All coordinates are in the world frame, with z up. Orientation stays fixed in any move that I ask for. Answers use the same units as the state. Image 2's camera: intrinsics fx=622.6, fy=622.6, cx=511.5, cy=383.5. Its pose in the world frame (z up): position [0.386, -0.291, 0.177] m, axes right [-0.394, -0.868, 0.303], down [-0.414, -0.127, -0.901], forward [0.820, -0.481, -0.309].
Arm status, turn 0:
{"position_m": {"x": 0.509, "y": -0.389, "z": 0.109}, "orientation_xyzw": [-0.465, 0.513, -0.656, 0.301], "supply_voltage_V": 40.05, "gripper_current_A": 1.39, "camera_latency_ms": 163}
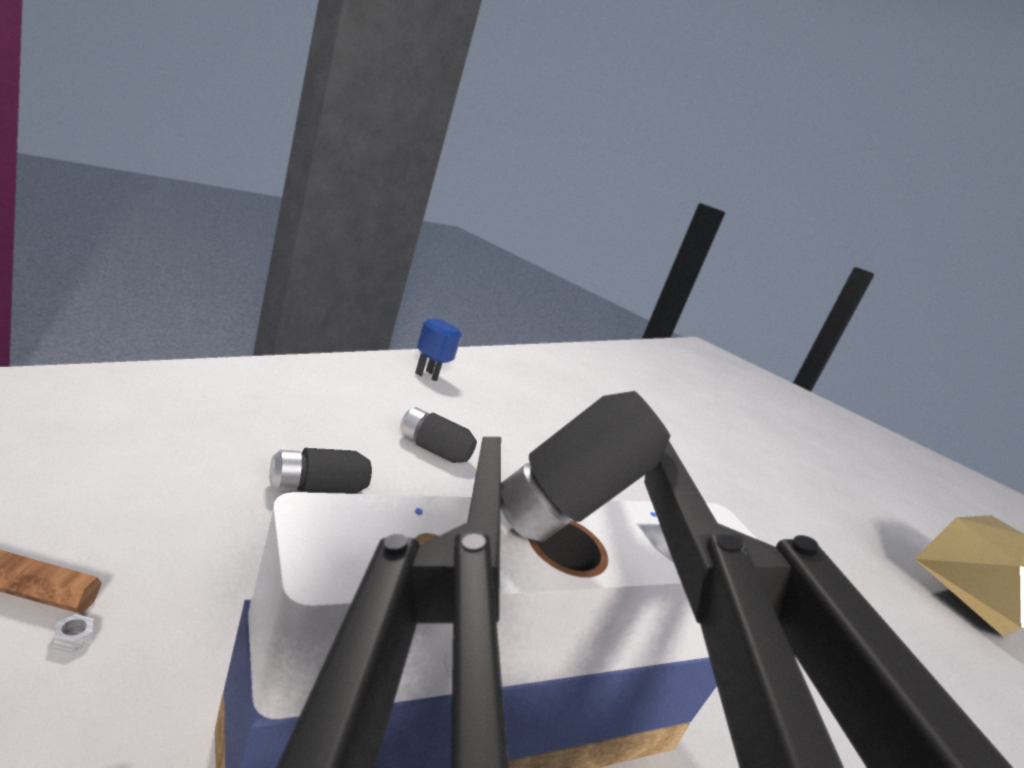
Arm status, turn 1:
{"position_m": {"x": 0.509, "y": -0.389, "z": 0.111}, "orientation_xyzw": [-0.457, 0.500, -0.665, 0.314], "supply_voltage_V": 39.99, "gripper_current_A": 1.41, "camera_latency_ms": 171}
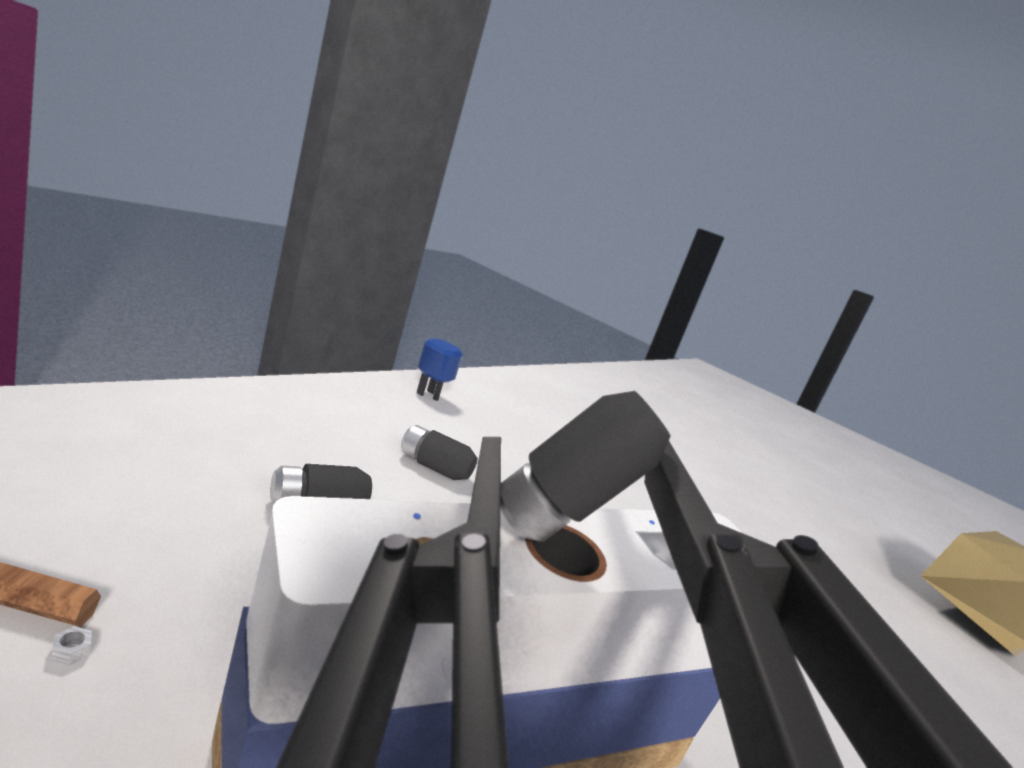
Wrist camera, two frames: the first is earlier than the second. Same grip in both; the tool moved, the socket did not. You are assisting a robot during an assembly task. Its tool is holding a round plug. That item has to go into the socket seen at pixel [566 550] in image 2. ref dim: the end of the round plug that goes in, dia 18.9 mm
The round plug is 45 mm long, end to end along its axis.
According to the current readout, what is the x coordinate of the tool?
0.509 m
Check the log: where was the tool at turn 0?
{"x": 0.509, "y": -0.389, "z": 0.109}
